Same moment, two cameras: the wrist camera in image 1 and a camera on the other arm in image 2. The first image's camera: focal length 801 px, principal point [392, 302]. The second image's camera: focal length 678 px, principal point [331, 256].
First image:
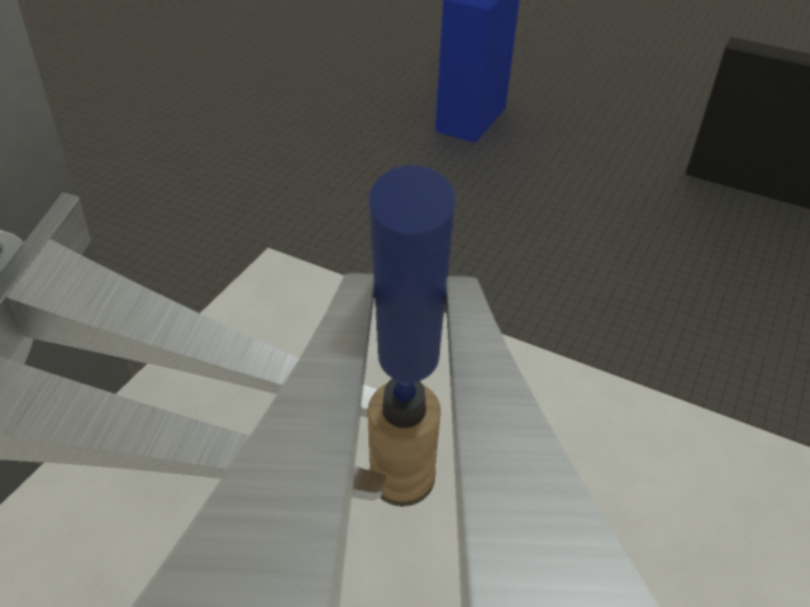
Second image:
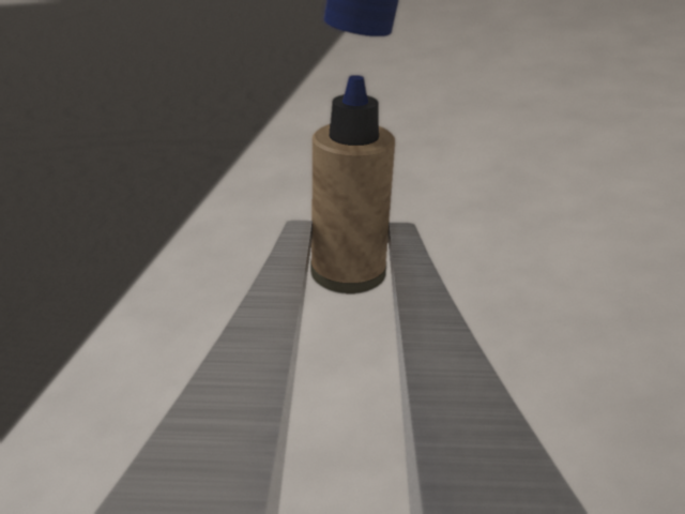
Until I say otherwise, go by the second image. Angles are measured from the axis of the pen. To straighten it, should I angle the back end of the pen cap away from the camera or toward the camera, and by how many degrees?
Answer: Toward the camera, 2 degrees
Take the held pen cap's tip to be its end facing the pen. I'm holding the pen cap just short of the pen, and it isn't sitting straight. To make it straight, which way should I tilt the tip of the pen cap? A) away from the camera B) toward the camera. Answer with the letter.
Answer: A
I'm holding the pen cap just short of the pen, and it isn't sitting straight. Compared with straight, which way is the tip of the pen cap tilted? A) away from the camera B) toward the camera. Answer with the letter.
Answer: B
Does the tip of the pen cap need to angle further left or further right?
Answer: Further right
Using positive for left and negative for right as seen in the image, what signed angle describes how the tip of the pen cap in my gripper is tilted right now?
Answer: 9°
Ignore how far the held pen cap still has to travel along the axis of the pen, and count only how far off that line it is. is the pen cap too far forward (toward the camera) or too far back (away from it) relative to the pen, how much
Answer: too far back, 0.7 mm
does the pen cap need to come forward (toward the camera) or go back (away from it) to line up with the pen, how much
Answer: forward, 0.7 mm
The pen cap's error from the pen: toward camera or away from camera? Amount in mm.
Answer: Away from camera, 0.7 mm.
